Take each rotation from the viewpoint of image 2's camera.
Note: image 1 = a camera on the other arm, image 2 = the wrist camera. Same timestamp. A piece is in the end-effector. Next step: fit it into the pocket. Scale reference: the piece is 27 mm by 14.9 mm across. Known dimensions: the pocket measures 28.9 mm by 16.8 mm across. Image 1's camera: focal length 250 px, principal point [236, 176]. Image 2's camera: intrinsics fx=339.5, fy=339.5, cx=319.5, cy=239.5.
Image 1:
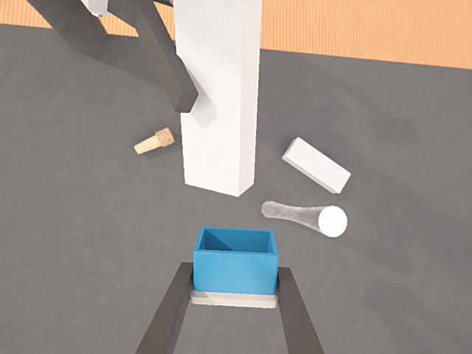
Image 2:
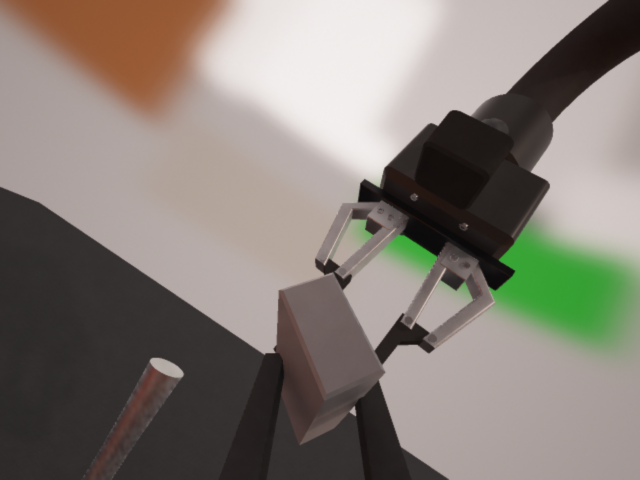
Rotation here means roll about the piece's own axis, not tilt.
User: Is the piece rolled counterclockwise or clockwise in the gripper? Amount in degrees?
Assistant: counterclockwise, 25°
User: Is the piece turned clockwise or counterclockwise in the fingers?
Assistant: counterclockwise
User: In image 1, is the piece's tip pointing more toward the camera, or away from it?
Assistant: away
